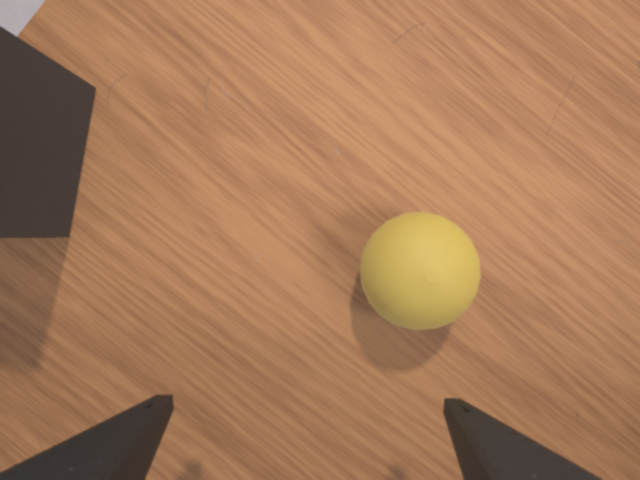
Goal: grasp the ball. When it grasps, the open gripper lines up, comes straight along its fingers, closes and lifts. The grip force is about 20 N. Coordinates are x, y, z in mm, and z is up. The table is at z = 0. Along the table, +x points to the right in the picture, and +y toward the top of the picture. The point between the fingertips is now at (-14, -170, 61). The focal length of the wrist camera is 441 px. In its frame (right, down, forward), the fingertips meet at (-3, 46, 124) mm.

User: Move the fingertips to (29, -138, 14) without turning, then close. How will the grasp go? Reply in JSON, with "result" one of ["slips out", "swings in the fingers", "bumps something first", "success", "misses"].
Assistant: {"result": "success"}

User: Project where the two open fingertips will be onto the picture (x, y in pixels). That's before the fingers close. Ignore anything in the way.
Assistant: (324, 274) and (521, 275)

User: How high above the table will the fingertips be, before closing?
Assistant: 14 mm

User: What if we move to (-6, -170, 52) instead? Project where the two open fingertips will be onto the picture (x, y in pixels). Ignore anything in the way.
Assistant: (210, 389) and (461, 393)

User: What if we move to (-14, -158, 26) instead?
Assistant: (206, 332) and (417, 334)

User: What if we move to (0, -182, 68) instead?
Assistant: (214, 455) and (500, 459)

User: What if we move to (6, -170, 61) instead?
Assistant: (244, 402) and (515, 405)
